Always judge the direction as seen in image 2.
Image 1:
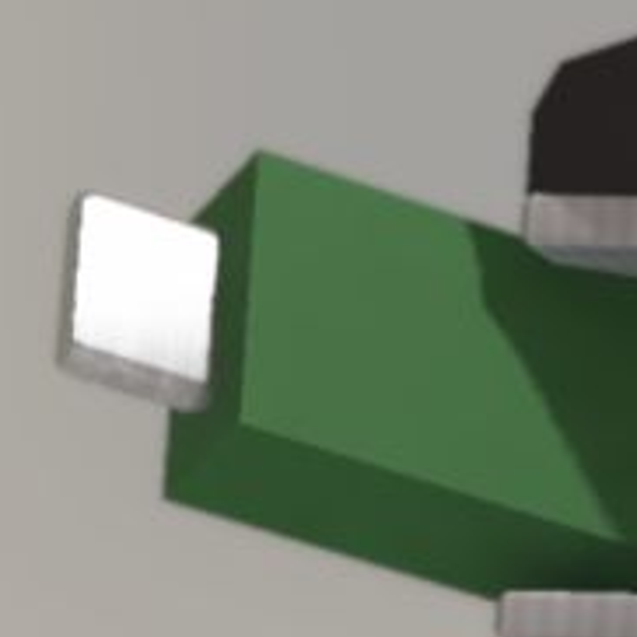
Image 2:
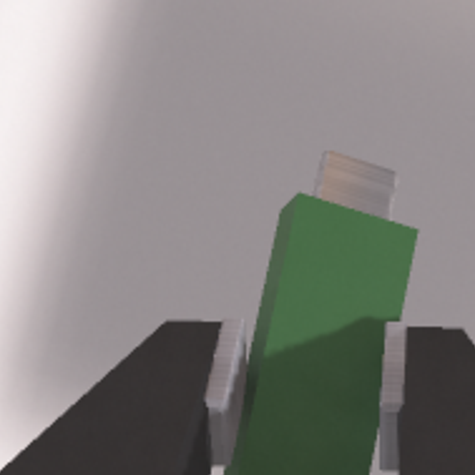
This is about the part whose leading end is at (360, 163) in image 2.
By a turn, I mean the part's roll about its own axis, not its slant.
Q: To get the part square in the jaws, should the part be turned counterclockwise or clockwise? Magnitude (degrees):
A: counterclockwise, 21°
